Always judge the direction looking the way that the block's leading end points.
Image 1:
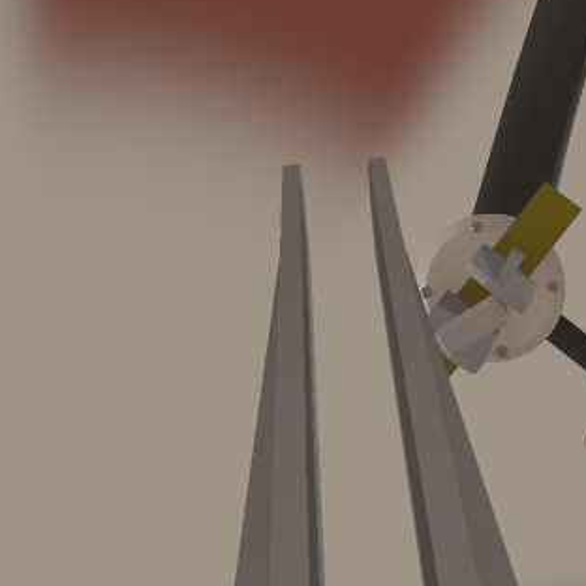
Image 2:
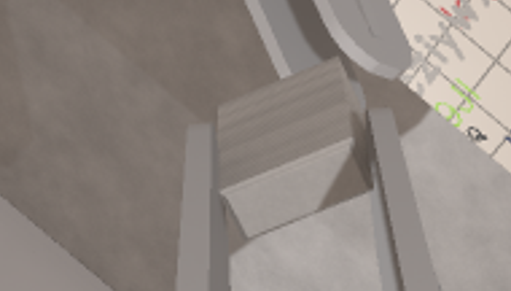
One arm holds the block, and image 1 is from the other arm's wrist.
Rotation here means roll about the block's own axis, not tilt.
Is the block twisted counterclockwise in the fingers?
Yes

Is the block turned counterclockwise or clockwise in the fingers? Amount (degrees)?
19° counterclockwise

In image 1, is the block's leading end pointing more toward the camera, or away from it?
Toward
